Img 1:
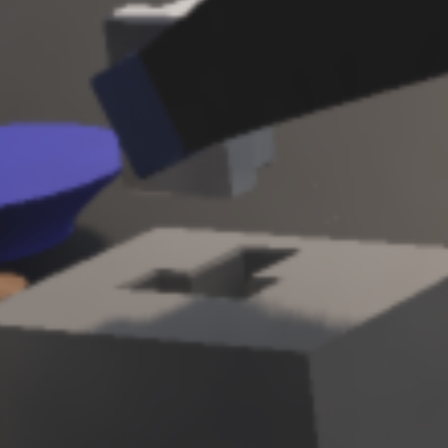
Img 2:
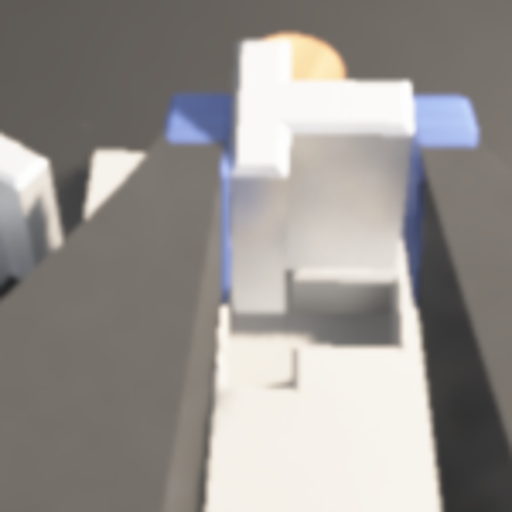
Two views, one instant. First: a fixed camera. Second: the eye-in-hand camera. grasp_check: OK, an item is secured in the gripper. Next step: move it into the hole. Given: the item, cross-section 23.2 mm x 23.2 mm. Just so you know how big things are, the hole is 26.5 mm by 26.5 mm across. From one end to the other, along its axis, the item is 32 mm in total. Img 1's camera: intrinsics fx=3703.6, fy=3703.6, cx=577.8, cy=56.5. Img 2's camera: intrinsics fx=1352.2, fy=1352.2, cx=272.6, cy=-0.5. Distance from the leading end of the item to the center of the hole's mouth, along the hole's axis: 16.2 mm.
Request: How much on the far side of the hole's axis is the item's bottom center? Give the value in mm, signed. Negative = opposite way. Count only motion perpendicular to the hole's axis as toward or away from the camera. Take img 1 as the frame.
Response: 0
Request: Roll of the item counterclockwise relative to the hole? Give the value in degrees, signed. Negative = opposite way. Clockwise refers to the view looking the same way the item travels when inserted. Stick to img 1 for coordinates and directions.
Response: 0.0
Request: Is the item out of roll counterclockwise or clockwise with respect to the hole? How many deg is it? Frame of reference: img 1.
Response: 0.0°
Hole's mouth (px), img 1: (226, 270)
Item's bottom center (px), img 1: (217, 180)
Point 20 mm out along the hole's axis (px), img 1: (212, 160)
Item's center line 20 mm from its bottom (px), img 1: (204, 70)
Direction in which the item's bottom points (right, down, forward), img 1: [0.09, 0.97, 0.22]
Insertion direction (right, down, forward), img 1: [0.10, 0.97, 0.22]
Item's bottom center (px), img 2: (315, 248)
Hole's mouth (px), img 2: (310, 309)
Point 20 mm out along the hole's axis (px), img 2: (313, 231)
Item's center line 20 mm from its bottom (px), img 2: (319, 161)
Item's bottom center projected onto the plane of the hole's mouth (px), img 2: (313, 310)
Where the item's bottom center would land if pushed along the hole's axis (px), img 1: (228, 269)
